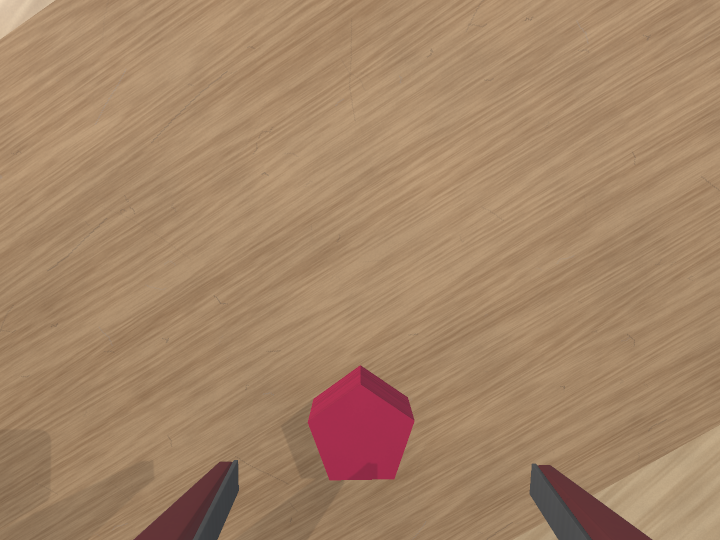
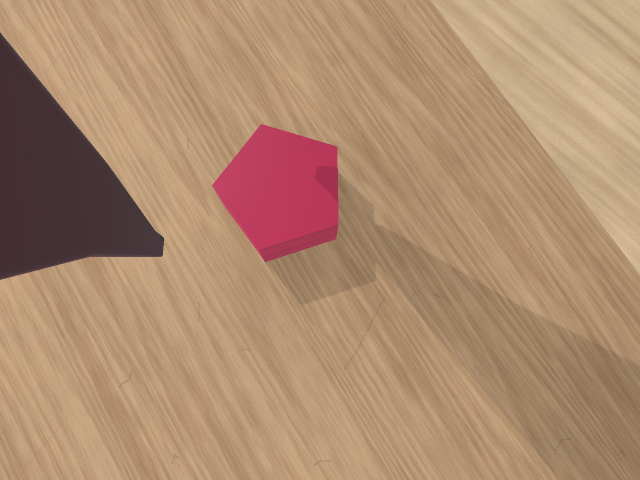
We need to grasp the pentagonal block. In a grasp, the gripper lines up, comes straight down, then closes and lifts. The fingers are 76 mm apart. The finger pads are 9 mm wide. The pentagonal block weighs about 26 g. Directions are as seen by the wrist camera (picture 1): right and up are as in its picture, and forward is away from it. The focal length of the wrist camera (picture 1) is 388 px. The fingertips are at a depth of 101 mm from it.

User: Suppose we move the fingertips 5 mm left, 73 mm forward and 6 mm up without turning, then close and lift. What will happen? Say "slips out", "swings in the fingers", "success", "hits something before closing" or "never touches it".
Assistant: slips out

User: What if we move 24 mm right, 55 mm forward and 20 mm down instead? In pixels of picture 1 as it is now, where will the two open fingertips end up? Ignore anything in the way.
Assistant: (341, 453) and (529, 455)
